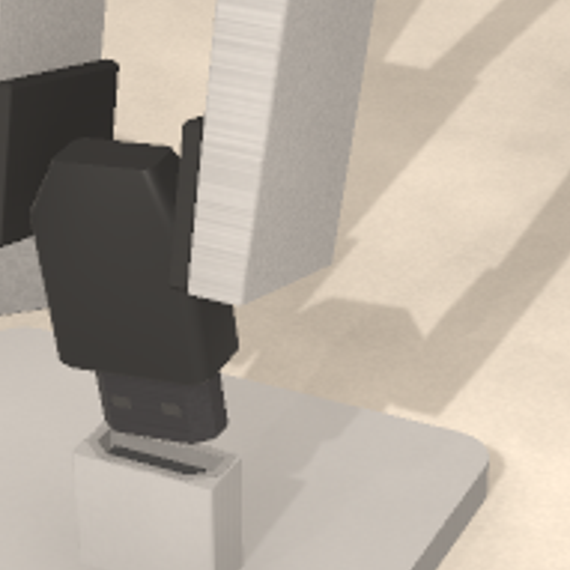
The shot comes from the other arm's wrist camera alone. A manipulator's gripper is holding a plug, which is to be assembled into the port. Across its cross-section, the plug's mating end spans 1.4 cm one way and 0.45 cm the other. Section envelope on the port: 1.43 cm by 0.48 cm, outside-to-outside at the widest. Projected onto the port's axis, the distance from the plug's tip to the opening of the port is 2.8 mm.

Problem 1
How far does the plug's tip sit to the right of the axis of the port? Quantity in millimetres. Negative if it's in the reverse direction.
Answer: 0.7
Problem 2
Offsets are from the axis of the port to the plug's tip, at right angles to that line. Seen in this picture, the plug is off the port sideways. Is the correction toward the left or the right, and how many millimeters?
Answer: Toward the left, 0.7 mm
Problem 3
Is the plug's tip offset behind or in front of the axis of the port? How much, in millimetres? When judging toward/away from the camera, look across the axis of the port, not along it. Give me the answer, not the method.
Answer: 0.7 mm behind
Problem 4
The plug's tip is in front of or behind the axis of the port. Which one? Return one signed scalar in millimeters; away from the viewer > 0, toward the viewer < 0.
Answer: 0.7
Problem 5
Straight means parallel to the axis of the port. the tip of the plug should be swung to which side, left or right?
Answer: left
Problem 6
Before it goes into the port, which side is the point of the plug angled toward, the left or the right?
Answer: It's angled toward the right.
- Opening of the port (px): x=156, y=453
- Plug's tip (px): x=162, y=428
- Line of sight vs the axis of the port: 57°
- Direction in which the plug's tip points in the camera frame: [0.12, 0.85, 0.52]
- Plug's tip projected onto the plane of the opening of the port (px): x=163, y=450
